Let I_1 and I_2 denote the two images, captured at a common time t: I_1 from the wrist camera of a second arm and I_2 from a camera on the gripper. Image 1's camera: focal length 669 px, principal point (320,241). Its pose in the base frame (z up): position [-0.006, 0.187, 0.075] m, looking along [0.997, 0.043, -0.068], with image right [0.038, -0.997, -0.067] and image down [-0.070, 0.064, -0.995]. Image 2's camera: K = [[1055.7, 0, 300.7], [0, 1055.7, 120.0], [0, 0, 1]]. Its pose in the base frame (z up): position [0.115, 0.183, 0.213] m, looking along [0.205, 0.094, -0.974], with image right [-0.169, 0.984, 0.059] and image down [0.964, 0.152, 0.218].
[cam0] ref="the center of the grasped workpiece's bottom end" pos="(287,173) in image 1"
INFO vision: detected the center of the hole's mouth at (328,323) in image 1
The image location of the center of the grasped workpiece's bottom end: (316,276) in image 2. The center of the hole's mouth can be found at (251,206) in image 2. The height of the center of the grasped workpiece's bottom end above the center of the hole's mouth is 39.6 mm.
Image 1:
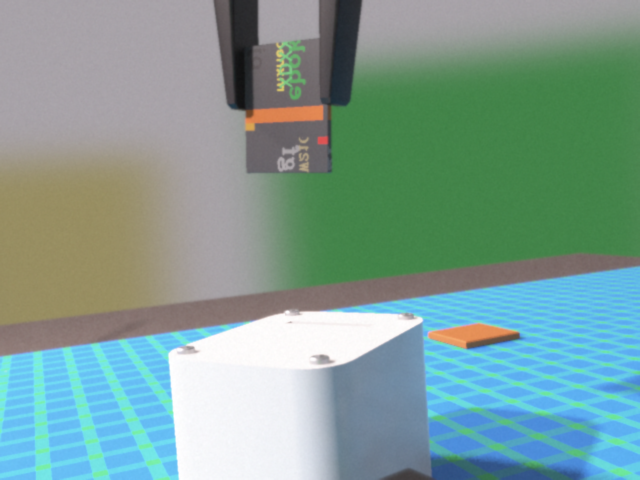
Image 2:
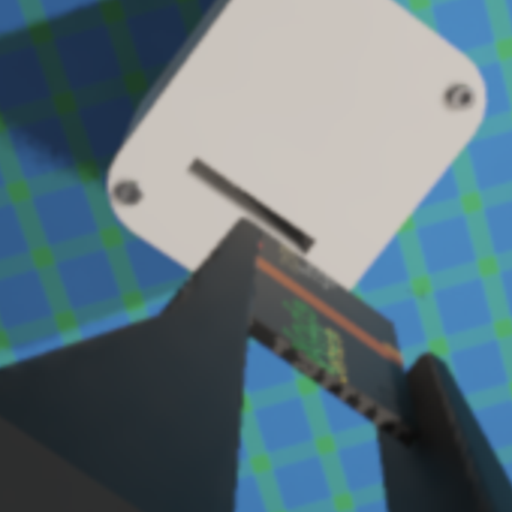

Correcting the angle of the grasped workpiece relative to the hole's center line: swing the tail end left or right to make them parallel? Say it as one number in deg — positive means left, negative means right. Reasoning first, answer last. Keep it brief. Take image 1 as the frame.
Leading end at (287,173)
30 mm back along its center line: (286,50)
If it were straight, that would be at (279,52)
The difference has a component of 7.5 px right
At about 4.04 px/mm, that's 7.5 / 4.04 = 1.9 mm
Its tail end leans asin(1.9 / 30) = 4° that way, so its leading end points left
=> 4

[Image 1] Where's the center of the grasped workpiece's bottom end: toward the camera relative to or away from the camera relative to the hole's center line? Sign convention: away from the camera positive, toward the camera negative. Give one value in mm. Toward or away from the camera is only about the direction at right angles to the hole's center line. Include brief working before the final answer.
Image 1: leading end at (287,173), hole at (328,323)
Image 2: leading end at (316,276), hole at (251,206)
Let g be the gap along the axis, d the offset away from image 1's camera, and s the offset to the right in image 1
s ≈ -7.8 mm
In image 1 it looks 38.2 mm out along the axis: 0.98 g + 0.19 d = 38.2
In image 2 it looks 9.6 mm out along the axis: 0.3 g + 0.95 d - 0.14 s = 9.6
Solving: g = 39.7 mm, d = -3.6 mm
=> -3.6

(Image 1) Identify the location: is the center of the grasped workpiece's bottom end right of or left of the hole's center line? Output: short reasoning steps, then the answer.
Leading end at (287,173), hole at (328,323)
Gap along the axis ≈ 39.6 mm
Pushed straight in, it lands at (298,328)
Its miss has a component of 30.2 px left
Scale that way ≈ 3.87 px/mm
Offset = 30.2 / 3.87 = 7.8 mm
=> left

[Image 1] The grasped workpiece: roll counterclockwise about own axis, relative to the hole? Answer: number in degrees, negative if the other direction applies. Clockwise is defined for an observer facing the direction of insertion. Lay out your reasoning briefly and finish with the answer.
Across its leading end, its midline runs from (248,173) to (329,172)
Matched to the hole, that would run from (248,173) to (329,172)
So it's rolled about 0°
=> 0

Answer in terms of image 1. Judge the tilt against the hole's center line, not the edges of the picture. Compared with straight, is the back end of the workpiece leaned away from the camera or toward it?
Toward the camera

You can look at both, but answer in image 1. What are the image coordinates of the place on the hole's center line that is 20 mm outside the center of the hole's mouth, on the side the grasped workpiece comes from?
(323,247)

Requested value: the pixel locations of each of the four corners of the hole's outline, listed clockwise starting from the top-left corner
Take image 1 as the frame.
(284,323), (290,320), (375,324), (369,326)

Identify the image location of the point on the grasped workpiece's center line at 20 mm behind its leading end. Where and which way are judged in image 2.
(319,332)

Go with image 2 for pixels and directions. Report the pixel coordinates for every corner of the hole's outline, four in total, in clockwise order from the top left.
(196,156), (317,240), (305,256), (184,172)

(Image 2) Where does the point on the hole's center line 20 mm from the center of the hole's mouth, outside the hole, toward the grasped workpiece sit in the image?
(253,246)

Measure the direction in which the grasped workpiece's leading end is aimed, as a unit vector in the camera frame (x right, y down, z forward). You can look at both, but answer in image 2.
[0.00, -0.18, 0.98]

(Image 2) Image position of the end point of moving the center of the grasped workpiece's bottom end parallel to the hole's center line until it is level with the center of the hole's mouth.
(299,191)

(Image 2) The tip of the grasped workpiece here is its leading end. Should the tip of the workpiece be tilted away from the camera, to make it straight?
No

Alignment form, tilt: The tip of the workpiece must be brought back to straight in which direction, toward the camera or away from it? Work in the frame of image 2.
The tip must be brought back 3° toward the camera.

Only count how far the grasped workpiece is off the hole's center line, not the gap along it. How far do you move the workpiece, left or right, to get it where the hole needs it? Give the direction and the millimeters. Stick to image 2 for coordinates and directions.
8.4 mm left
